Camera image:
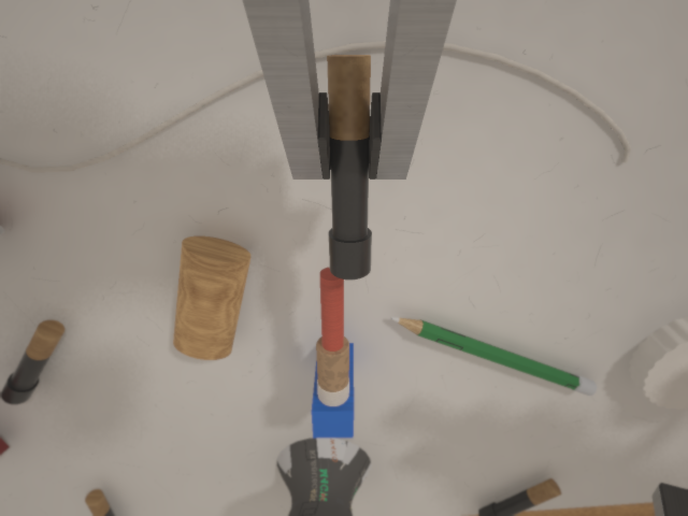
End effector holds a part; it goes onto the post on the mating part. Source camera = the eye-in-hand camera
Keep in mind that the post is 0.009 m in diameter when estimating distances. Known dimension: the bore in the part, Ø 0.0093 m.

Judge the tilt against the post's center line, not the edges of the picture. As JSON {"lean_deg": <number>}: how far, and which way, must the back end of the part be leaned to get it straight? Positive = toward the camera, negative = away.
{"lean_deg": 2}
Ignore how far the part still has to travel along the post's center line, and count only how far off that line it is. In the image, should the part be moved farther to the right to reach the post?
No
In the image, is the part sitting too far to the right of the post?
Yes
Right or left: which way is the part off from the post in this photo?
It's off to the right.
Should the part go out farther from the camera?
Yes
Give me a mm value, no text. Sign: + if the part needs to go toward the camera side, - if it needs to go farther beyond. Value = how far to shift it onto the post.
-8.0
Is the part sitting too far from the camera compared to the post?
No
